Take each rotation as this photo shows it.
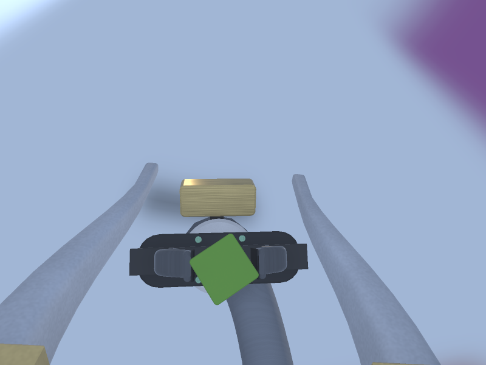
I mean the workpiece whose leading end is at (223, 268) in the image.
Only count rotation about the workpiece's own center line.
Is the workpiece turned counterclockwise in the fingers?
Yes
